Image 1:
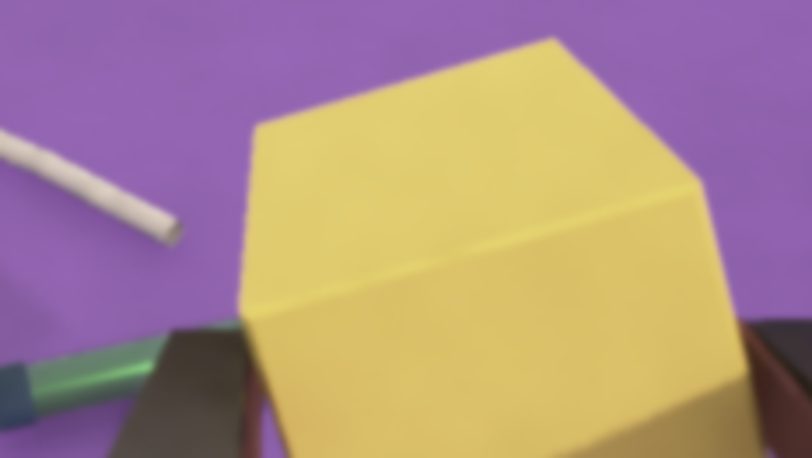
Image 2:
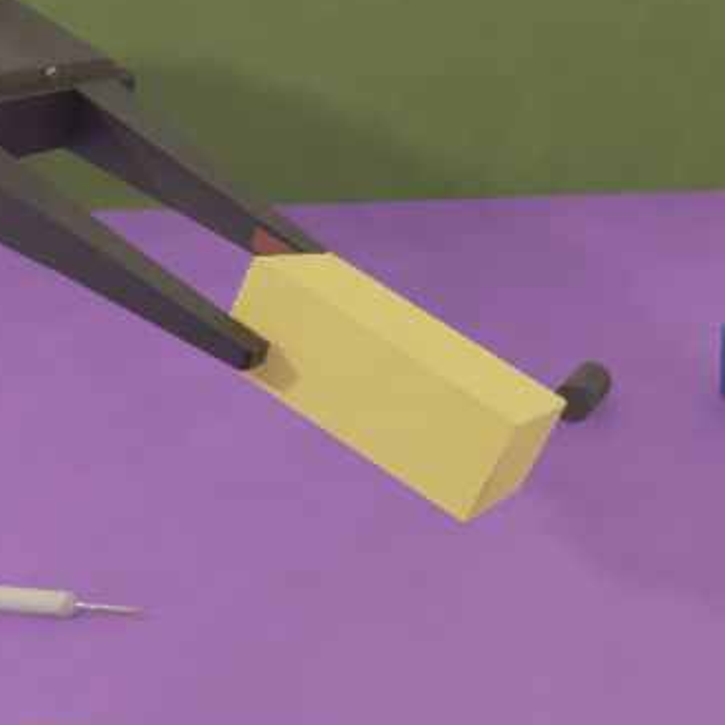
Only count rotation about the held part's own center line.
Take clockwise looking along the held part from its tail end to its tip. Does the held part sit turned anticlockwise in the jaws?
Yes

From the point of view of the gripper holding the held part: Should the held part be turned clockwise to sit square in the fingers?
Yes

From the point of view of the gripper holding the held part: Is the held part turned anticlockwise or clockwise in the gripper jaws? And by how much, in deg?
16° anticlockwise

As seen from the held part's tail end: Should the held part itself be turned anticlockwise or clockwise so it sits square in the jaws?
Clockwise
